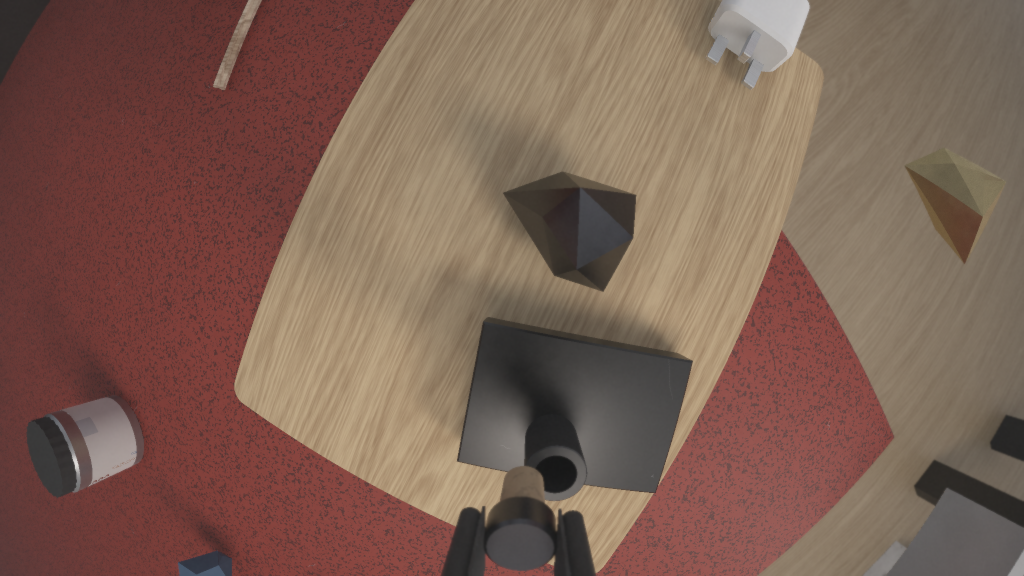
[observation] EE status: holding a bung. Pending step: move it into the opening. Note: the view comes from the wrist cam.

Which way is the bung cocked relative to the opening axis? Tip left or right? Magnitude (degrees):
1° right
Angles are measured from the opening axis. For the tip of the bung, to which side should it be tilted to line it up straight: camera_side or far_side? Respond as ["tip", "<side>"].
["tip", "far_side"]
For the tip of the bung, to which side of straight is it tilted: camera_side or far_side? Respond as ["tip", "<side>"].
["tip", "camera_side"]
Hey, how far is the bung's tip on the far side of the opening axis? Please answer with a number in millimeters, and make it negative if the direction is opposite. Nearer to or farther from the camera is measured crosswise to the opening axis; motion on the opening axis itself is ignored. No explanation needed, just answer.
-1.3
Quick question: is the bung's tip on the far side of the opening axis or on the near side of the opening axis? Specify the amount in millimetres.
1.3 mm to the near side
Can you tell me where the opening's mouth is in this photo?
[555, 474]
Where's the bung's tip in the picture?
[523, 482]
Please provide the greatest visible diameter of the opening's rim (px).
43
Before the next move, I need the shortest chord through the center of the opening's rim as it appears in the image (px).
37
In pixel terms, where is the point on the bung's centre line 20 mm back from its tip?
[521, 519]
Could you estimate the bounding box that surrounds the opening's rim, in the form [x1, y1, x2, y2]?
[534, 455, 577, 493]
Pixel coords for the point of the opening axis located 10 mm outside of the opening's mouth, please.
[557, 488]
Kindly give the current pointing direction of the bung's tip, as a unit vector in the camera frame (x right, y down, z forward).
[0.05, -0.13, 0.99]
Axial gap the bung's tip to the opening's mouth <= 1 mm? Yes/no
no
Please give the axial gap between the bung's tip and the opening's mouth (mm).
7.0
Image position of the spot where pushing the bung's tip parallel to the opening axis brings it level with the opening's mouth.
[523, 473]
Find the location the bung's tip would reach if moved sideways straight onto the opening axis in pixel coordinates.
[556, 483]
